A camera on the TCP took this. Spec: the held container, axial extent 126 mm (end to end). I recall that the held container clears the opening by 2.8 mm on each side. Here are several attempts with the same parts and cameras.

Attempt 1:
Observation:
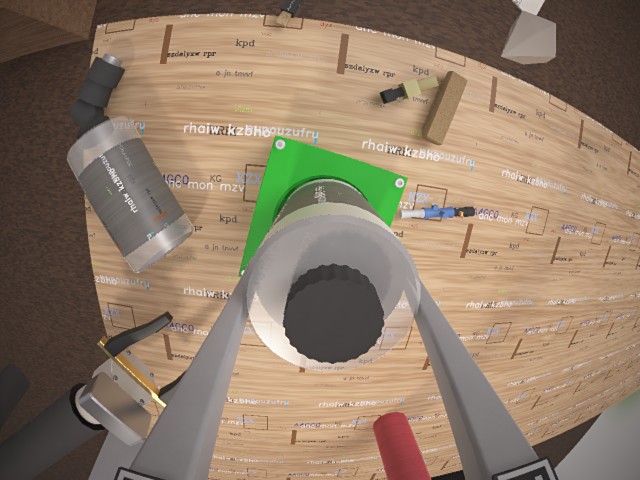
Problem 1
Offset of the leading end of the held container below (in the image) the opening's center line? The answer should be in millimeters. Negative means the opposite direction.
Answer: -2.9

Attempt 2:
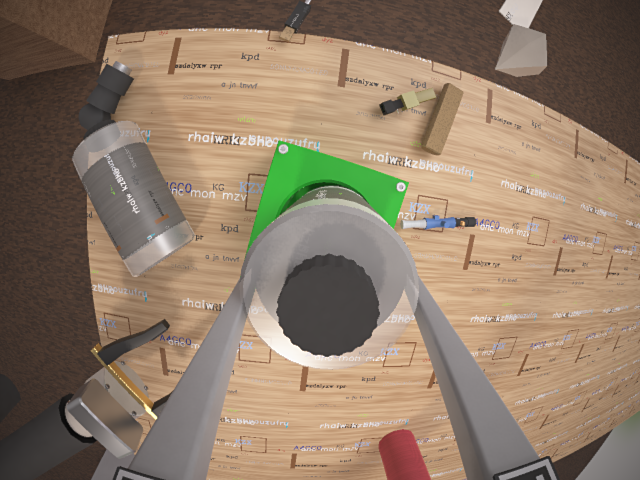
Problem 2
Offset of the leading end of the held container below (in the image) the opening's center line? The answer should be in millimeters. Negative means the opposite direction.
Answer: -0.2

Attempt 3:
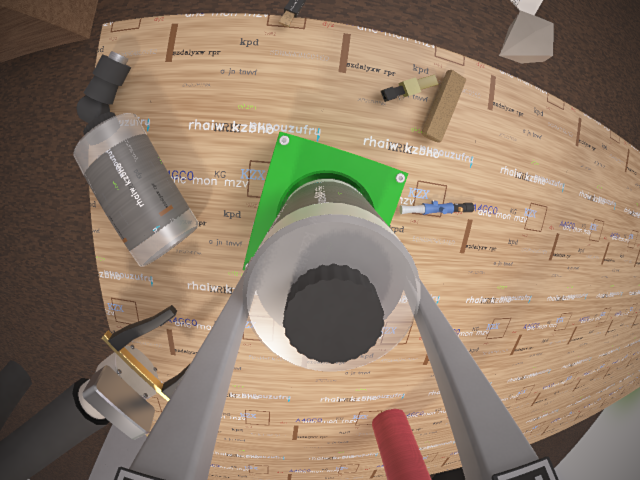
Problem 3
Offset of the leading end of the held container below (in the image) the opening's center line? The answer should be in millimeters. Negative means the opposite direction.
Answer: 0.0

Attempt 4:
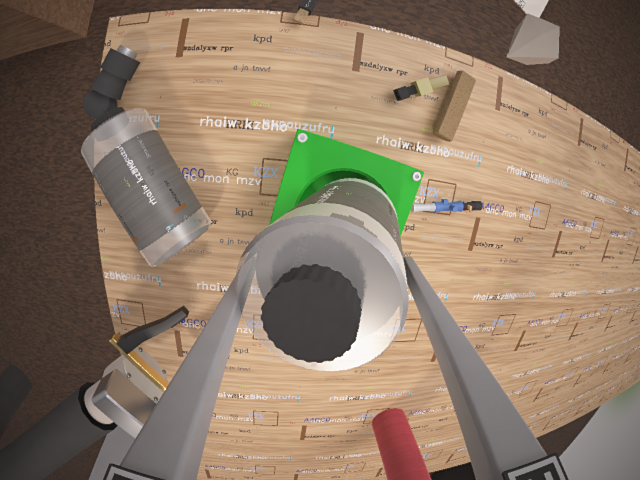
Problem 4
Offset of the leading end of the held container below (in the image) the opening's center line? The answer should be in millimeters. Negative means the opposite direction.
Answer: +0.9

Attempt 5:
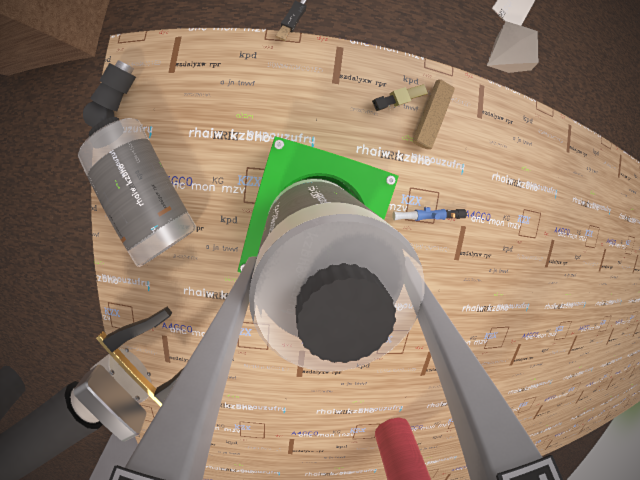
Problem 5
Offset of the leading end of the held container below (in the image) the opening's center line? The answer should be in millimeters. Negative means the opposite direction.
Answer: -1.0

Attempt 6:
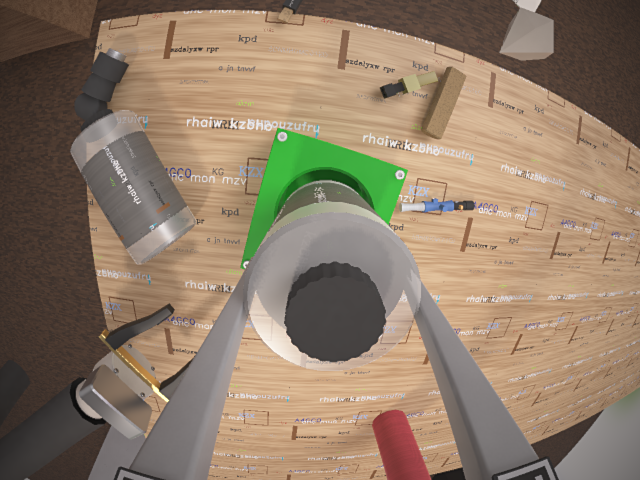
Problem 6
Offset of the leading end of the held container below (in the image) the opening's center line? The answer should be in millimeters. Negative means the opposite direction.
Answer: +3.7
